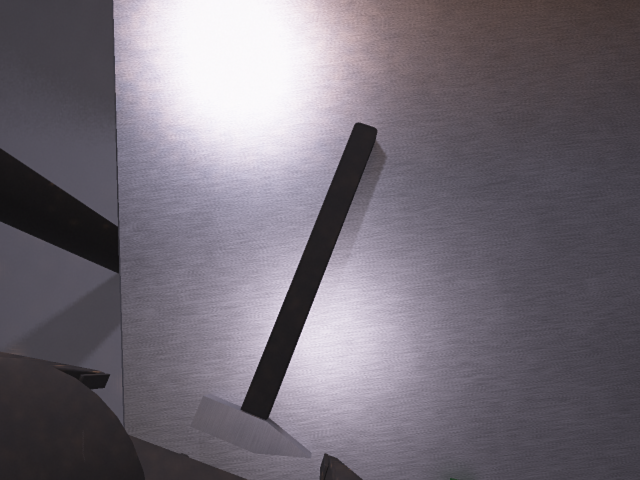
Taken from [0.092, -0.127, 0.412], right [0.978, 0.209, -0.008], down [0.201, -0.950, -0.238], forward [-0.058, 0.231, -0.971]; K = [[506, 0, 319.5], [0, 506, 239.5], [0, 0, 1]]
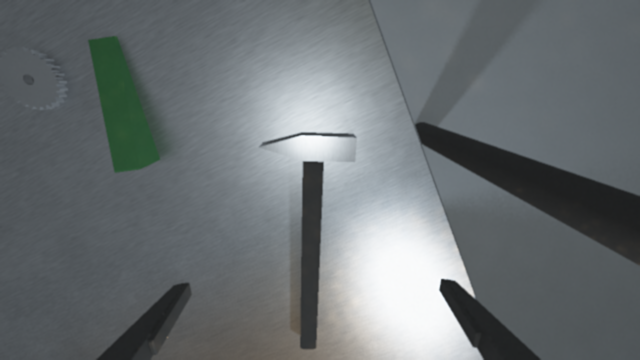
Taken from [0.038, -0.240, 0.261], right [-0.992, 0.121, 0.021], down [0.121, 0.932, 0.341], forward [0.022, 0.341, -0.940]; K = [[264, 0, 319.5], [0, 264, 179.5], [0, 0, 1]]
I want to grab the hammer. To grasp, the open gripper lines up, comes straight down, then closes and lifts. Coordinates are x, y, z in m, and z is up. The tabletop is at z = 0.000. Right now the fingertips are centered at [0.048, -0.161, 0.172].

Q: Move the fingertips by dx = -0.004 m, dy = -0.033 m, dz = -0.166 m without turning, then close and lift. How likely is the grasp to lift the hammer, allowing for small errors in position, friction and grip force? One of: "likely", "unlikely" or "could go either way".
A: unlikely

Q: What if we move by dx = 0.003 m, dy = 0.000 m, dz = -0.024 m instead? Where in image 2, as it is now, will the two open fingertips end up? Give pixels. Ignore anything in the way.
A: [205, 254] and [412, 251]

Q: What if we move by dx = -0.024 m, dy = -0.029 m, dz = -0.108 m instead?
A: [273, 151] and [409, 150]

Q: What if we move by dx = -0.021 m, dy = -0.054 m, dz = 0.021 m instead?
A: [176, 178] and [555, 174]

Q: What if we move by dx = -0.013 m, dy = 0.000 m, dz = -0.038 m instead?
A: [244, 235] and [431, 232]
